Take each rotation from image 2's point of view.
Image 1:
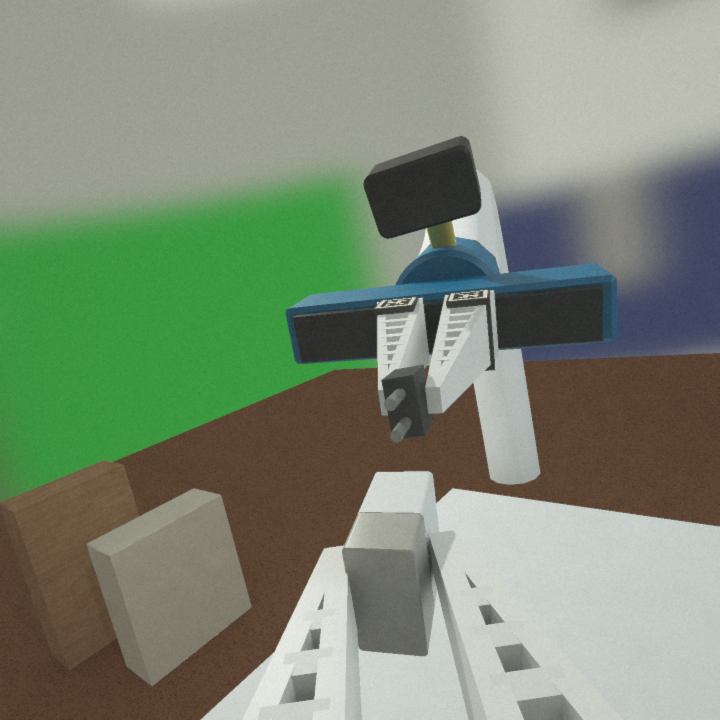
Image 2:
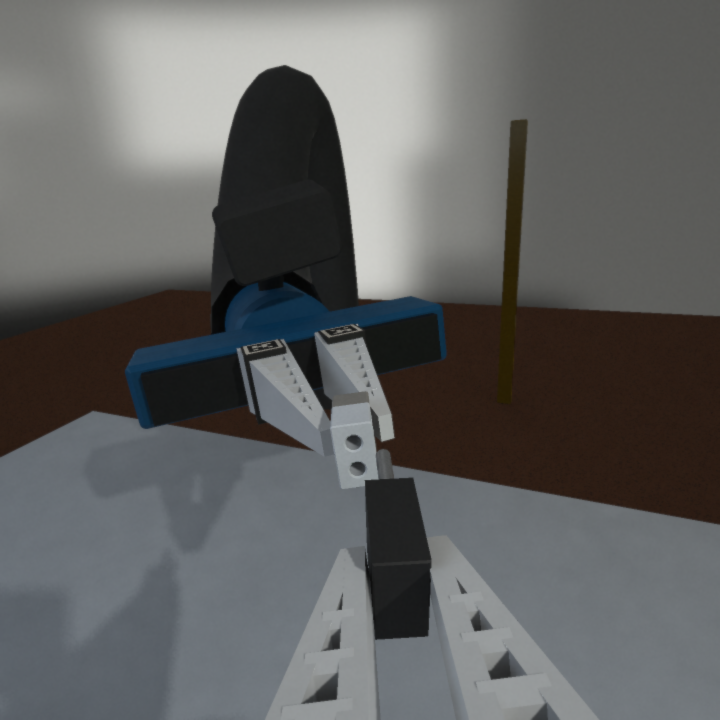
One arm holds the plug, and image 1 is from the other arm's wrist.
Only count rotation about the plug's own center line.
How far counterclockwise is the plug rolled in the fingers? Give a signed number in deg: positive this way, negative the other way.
-6
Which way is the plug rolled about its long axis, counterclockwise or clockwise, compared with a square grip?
Clockwise
